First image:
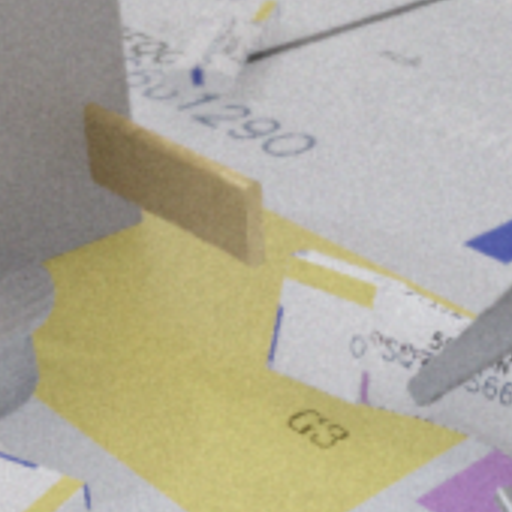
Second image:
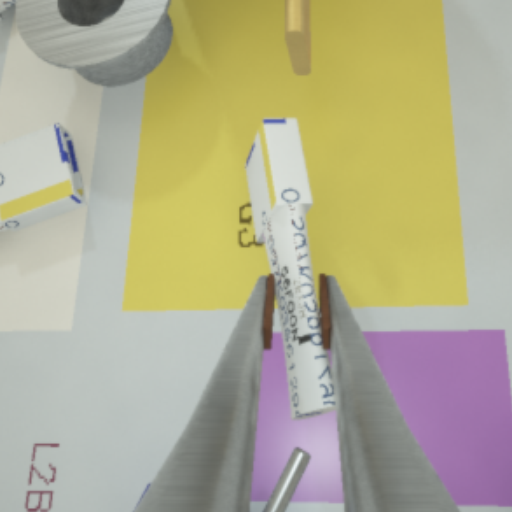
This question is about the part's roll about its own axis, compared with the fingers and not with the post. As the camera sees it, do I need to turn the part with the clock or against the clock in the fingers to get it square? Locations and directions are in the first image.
against
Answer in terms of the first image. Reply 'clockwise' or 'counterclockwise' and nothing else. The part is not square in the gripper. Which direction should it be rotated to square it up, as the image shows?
counterclockwise
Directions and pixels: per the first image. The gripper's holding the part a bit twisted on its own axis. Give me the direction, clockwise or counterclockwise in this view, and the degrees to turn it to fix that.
Counterclockwise, 14°
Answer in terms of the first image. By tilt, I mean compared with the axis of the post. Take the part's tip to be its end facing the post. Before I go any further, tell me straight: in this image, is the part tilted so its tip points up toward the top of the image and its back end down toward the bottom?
No
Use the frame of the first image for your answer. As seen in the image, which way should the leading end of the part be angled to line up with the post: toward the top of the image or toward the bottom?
top
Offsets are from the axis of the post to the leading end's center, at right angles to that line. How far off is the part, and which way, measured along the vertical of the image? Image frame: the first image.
12.4 mm toward the bottom
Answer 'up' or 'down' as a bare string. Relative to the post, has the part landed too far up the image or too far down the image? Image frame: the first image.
down
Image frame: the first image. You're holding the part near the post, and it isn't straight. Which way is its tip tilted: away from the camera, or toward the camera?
toward
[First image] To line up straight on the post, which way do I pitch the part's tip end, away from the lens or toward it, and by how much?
Away from the lens, 7°
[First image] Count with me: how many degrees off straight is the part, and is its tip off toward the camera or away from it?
7 degrees, toward the camera.
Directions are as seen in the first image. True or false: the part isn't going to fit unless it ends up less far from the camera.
False
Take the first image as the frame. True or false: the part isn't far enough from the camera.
True
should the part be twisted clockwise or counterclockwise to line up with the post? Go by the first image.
counterclockwise
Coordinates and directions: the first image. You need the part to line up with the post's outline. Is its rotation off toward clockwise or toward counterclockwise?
It's off toward clockwise.
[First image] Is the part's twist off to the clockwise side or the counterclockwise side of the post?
clockwise
